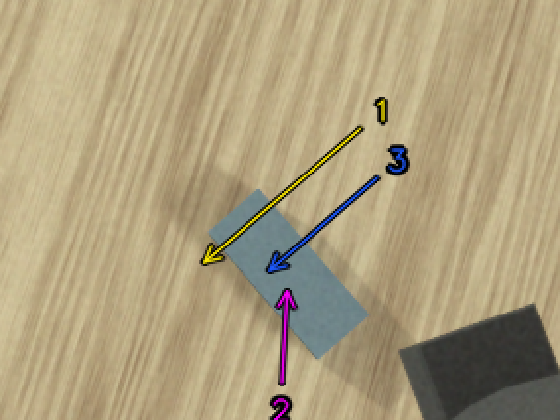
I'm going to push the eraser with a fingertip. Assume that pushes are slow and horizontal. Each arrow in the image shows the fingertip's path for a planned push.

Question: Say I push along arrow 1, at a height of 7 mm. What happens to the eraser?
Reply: It slides, and turns counterclockwise by about 55° (seen from above).
